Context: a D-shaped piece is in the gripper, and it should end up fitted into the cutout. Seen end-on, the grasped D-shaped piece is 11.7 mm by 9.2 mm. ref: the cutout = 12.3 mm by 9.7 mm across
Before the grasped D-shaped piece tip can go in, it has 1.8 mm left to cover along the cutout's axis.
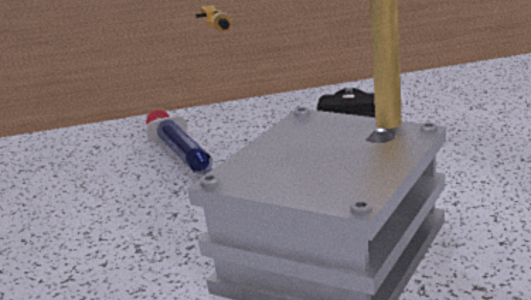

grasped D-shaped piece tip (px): (387, 122)
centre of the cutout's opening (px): (379, 136)
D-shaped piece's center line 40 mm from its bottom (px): (382, 22)
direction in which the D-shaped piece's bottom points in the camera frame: [0.05, 0.87, 0.49]
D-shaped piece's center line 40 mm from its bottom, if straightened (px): (384, 22)
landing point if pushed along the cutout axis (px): (387, 127)

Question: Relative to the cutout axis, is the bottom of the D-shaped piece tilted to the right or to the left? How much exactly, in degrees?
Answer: right, 1°

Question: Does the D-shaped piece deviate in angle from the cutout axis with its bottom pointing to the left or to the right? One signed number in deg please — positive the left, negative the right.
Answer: -1

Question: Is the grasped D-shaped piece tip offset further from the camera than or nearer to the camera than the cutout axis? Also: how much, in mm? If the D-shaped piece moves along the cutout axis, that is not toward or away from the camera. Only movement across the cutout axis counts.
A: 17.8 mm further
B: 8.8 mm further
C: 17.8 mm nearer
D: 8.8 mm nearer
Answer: B

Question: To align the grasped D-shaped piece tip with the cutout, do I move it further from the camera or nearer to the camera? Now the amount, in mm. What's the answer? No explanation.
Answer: nearer, 8.8 mm

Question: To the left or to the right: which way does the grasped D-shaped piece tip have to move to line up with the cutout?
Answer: left
